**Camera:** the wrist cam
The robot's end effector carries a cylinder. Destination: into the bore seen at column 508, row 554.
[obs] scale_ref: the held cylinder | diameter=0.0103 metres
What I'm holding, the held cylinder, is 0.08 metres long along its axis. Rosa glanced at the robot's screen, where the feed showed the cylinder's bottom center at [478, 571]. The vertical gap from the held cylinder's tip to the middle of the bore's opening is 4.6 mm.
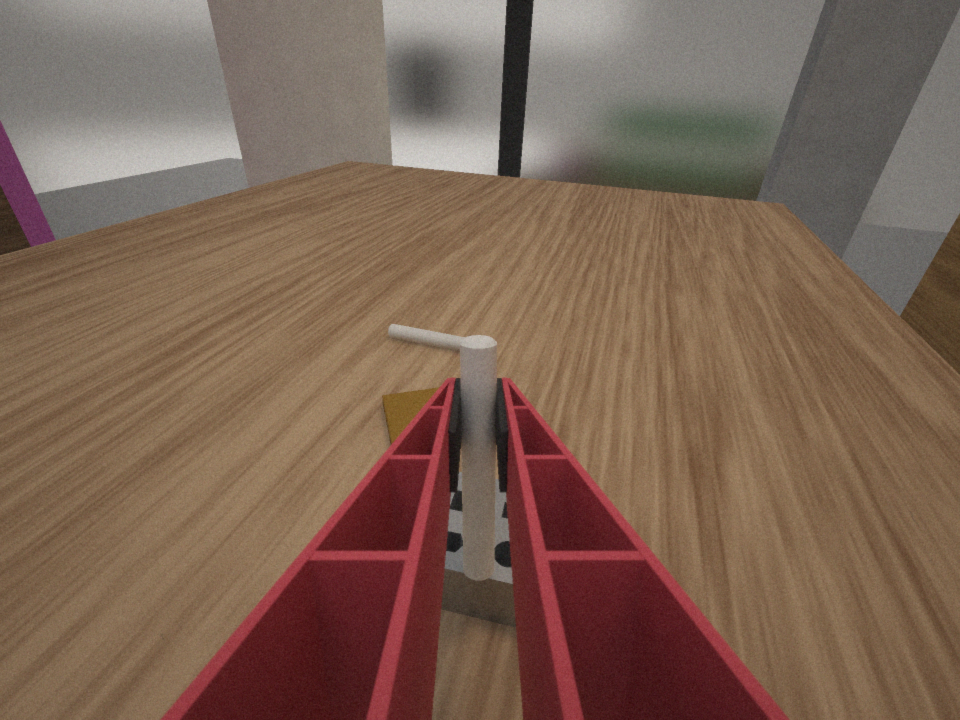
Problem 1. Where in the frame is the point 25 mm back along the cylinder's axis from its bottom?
[478, 507]

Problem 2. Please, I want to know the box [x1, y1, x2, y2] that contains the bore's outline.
[493, 541, 523, 567]

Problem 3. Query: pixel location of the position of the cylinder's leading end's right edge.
[490, 572]

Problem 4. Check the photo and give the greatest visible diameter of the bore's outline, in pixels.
30

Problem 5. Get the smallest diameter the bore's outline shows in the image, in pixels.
26

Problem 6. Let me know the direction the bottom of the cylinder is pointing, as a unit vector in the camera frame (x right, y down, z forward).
[0.00, 0.95, 0.32]

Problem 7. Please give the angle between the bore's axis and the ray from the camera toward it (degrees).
35.3

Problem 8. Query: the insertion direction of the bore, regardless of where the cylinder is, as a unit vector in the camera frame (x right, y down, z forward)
[-0.04, 0.85, 0.53]

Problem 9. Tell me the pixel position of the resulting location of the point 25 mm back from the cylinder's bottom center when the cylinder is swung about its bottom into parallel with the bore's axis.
[481, 521]

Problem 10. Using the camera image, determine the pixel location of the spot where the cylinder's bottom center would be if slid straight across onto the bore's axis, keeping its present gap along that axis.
[509, 545]

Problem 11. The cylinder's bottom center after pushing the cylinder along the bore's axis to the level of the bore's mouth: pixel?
[478, 579]

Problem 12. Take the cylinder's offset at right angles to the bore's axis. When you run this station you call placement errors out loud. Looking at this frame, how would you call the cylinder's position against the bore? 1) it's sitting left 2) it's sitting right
1

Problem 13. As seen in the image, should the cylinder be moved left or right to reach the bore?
Right

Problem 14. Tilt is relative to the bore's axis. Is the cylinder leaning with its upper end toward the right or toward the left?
Its upper end is leaning toward the left.

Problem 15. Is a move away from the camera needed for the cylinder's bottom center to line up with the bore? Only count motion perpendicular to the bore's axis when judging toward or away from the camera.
yes

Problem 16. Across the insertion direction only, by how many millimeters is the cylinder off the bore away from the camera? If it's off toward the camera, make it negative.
-10.9 mm

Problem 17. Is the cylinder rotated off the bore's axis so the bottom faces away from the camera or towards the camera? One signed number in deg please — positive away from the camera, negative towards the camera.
-13.4

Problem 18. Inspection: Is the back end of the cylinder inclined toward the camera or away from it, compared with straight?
The back end is inclined 13.4° away from the camera.
